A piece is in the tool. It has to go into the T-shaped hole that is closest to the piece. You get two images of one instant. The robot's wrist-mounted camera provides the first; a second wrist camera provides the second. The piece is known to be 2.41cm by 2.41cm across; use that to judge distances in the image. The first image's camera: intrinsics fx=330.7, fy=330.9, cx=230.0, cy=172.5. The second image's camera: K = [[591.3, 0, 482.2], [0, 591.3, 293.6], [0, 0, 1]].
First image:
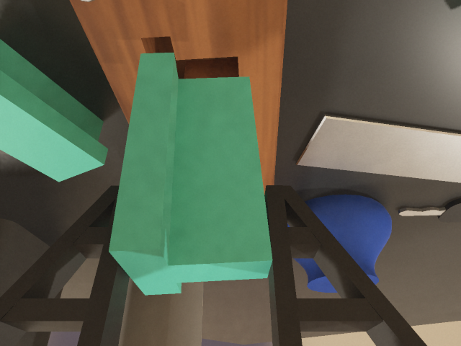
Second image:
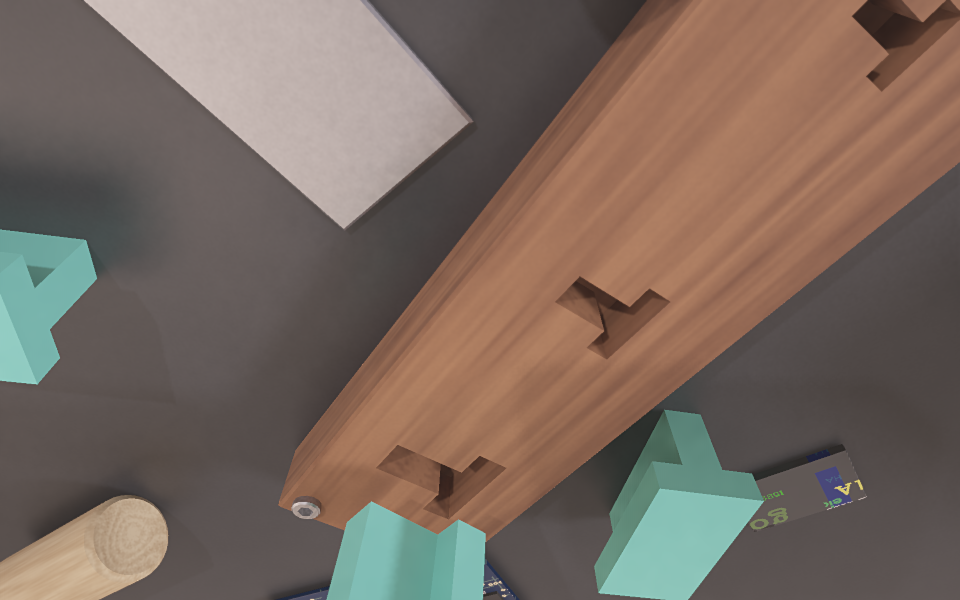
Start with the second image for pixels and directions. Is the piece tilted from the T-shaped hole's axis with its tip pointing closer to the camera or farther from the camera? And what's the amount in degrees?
1° farther

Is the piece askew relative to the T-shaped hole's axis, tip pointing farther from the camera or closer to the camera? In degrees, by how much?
1° farther

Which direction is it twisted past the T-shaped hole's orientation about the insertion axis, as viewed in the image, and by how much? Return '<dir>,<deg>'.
clockwise,4

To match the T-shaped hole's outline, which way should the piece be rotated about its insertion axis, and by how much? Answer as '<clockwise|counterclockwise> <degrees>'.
counterclockwise 4

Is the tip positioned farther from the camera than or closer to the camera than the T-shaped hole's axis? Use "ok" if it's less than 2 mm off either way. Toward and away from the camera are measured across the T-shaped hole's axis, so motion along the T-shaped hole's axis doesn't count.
farther

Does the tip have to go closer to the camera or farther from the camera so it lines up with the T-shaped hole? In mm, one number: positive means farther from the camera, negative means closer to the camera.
-3

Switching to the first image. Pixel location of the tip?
(200, 93)

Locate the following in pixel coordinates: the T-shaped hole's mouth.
(195, 73)

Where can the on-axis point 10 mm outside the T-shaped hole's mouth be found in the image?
(193, 98)

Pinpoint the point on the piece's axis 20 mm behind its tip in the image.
(200, 157)

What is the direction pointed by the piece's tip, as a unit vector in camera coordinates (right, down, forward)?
[-0.05, -0.83, 0.56]

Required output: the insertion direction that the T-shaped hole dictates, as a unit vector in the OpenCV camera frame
[0.00, -0.83, 0.56]

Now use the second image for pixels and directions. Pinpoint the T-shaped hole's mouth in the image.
(432, 476)

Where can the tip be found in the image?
(406, 535)

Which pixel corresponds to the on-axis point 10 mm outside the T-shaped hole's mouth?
(429, 514)

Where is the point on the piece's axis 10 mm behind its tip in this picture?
(399, 580)

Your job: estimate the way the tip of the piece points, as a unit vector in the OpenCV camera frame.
[0.04, -0.57, 0.82]

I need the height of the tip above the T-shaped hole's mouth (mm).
13

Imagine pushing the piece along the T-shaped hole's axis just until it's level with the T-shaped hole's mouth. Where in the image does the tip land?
(412, 482)

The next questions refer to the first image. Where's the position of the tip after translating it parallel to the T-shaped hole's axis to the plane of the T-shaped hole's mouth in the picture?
(202, 59)
